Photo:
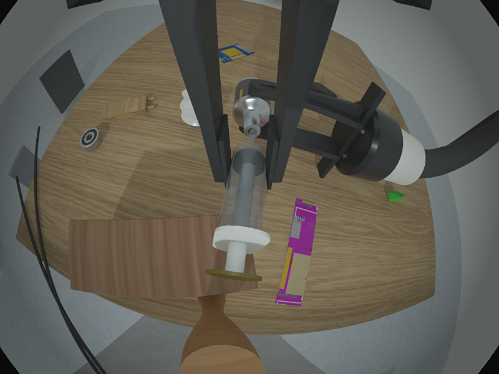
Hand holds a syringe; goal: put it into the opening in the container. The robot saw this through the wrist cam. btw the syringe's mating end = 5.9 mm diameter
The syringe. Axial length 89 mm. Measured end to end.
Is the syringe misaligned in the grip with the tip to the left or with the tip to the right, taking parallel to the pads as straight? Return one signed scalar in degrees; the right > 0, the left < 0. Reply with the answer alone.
6.1

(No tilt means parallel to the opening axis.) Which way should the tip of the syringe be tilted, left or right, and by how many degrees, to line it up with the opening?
Left, 6.2 degrees

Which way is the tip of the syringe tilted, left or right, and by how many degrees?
Right, 6.2 degrees

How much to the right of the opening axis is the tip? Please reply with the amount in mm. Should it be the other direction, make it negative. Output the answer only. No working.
1.0

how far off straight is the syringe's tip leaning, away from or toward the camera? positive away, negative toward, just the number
-2.4°

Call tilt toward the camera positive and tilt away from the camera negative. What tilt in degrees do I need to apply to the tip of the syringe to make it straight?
-2.4°

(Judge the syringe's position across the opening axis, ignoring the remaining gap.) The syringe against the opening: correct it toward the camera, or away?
away

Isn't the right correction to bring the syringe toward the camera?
No
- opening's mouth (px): (252, 131)
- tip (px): (253, 131)
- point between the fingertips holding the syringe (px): (248, 174)
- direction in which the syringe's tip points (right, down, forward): [0.11, -0.83, 0.54]
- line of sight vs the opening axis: 37.4 deg
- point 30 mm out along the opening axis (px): (252, 162)
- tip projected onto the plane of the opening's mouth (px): (253, 125)
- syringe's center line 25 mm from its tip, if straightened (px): (254, 157)
